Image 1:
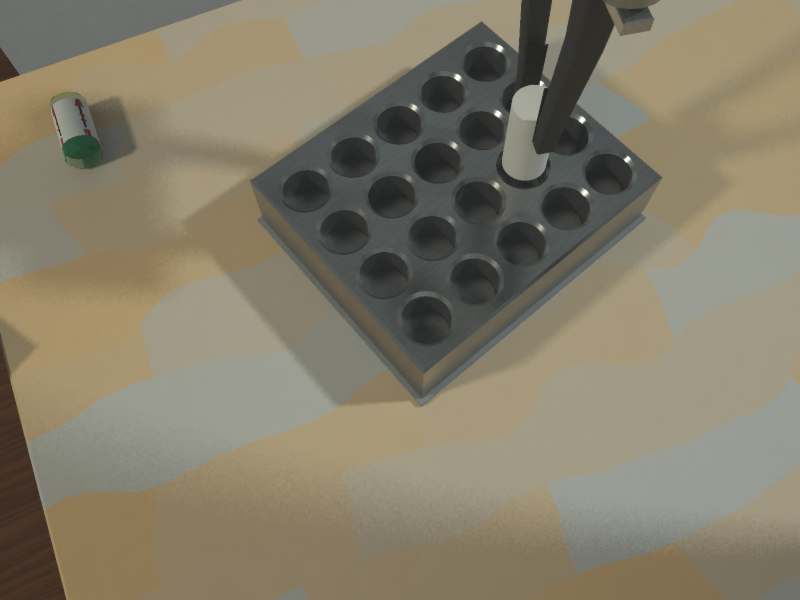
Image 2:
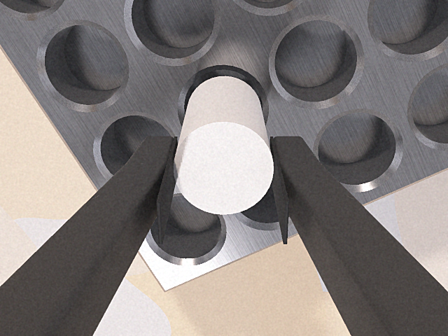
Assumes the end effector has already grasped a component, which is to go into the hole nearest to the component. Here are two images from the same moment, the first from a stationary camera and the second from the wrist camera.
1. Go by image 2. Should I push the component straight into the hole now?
Not yet. Swing the component's tail end 2° to the left, pivoting on its tip. Then guide it straight in.
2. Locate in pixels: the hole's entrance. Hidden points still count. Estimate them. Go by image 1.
[523, 166]
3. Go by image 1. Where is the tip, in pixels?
[523, 163]
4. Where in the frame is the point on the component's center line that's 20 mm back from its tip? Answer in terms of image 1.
[528, 141]
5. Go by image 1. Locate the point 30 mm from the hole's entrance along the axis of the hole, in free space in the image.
[531, 134]
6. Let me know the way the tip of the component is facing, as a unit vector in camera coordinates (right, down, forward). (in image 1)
[0.02, 0.43, 0.90]
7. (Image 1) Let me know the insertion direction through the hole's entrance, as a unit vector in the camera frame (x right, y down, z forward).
[0.01, 0.39, 0.92]
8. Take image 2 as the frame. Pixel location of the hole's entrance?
[223, 110]
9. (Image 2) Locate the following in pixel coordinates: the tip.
[224, 112]
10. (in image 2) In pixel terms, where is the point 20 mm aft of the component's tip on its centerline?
[224, 131]
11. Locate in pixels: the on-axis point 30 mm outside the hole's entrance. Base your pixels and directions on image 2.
[218, 140]
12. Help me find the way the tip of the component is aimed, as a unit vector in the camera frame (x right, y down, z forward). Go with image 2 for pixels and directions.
[0.00, -0.38, 0.93]
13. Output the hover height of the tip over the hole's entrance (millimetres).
2.0 mm
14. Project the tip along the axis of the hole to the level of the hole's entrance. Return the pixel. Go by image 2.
[224, 110]
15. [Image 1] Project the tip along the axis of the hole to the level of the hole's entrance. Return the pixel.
[523, 165]
